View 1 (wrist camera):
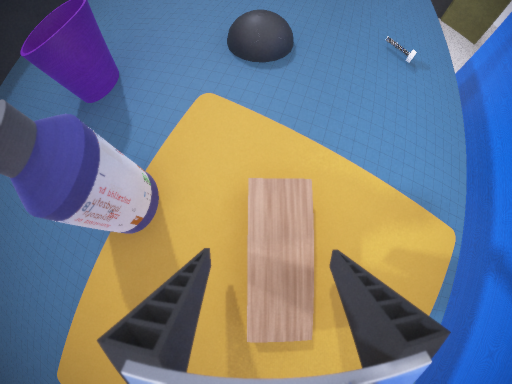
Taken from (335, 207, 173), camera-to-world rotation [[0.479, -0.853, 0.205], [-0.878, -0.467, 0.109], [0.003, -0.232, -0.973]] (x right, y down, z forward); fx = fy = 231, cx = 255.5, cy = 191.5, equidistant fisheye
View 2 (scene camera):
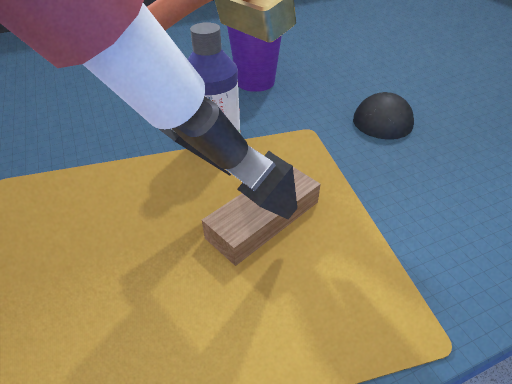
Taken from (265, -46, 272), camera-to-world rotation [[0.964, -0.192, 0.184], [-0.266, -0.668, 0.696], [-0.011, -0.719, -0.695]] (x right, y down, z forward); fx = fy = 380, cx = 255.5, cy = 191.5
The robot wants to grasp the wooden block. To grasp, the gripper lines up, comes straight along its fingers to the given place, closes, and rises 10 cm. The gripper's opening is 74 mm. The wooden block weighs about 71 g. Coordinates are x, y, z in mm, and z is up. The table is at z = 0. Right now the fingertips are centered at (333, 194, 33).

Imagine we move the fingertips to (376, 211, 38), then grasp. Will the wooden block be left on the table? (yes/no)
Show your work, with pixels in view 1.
Open fingertips: (220, 180) and (338, 183)
Their height above the table: 38 mm
Way in: clear.
Between the pads: nothing. They close 11 mm short of it.
Answer: yes

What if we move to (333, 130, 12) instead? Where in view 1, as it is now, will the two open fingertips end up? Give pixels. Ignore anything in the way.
(297, 298) and (388, 289)
